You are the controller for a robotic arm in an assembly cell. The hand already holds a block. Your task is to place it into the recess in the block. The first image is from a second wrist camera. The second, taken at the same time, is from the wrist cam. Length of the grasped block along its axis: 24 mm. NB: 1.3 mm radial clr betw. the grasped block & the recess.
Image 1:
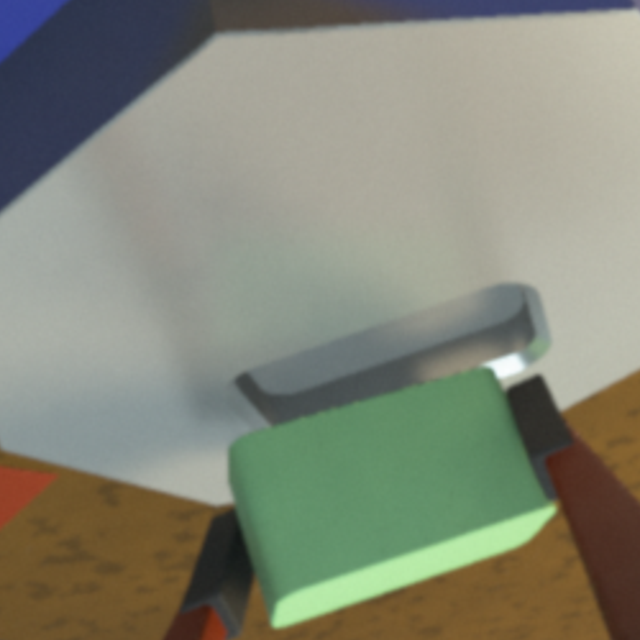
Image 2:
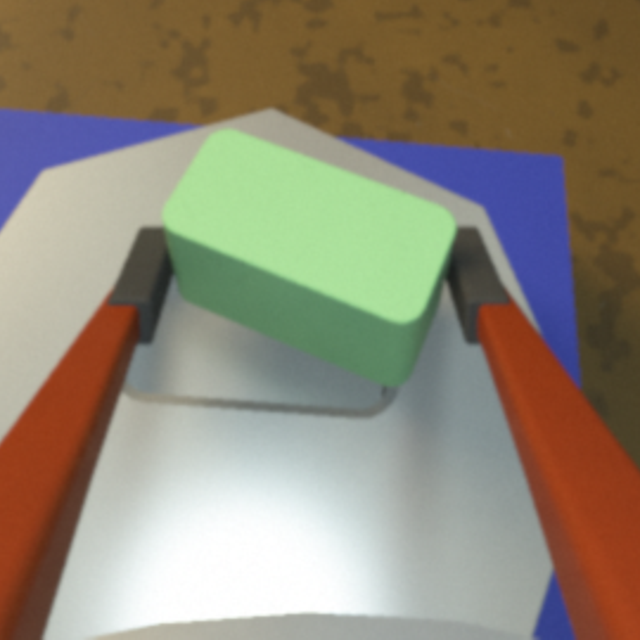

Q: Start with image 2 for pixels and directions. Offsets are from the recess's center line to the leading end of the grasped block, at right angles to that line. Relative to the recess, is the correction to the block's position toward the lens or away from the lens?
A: Toward the lens

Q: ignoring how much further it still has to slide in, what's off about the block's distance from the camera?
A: it's too far

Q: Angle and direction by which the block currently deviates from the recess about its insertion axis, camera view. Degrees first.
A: 21° clockwise

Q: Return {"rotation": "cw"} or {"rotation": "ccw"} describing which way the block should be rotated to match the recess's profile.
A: {"rotation": "ccw"}

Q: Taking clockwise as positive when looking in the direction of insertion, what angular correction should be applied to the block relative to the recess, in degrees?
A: -21°

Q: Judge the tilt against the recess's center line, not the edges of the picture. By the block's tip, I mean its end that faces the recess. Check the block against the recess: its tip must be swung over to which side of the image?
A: Left

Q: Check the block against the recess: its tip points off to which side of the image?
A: Right

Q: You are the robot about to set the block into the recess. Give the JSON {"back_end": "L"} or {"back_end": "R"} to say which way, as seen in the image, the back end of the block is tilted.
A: {"back_end": "L"}

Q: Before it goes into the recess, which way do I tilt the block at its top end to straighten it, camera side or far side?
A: Camera side

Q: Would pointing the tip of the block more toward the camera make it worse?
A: Yes

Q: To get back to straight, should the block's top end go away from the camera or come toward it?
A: Toward

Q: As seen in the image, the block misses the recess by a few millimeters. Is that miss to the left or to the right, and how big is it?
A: To the right, 7.5 mm

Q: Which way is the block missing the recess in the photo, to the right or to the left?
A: It's missing it to the right.

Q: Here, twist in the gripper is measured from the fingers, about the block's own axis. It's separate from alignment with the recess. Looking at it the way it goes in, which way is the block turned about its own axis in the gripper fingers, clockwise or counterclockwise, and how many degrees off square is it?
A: 24° clockwise

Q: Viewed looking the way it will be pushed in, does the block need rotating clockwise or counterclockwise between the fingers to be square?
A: counterclockwise

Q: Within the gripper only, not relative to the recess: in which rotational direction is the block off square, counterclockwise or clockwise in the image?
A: Clockwise
